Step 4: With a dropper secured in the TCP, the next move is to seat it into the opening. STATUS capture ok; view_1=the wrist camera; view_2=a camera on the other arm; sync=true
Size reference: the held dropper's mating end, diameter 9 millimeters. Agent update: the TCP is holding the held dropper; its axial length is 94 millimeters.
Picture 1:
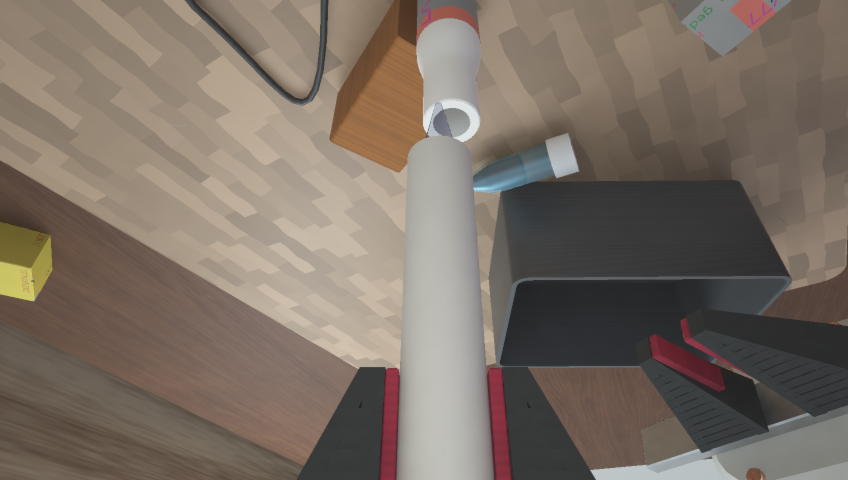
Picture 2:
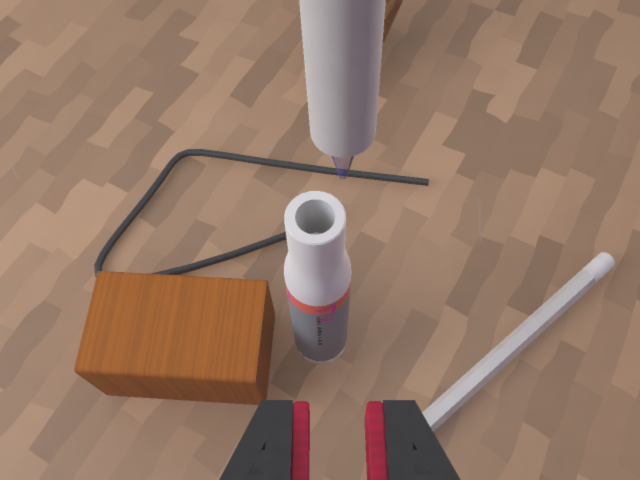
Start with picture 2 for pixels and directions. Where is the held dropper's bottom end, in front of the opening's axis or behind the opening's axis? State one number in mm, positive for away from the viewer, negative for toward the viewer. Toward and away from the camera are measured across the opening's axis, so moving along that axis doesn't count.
9

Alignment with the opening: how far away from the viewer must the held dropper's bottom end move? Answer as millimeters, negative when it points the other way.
-9
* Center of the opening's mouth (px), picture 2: [315, 216]
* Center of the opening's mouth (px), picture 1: [451, 123]

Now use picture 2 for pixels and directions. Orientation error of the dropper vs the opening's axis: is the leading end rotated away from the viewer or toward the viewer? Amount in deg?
Away, 0.7°

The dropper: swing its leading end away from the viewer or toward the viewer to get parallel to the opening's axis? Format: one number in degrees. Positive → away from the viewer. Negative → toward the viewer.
-0.7
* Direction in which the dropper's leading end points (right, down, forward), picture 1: [0.00, -0.80, 0.61]
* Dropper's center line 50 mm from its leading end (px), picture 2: [342, 37]
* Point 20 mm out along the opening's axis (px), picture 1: [453, 172]
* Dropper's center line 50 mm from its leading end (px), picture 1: [441, 263]
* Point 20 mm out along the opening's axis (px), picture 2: [313, 175]
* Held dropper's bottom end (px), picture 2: [343, 176]
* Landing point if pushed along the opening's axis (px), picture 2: [342, 188]

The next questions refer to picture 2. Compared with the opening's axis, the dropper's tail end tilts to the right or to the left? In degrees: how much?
Left, 1.1°
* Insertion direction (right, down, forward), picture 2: [0.02, 0.45, 0.89]
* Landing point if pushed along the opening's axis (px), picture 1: [438, 91]
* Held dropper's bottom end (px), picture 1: [438, 104]

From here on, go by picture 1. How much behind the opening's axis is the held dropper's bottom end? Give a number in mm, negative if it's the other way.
-11

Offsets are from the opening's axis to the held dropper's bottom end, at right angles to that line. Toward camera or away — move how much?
11 mm away from the camera.
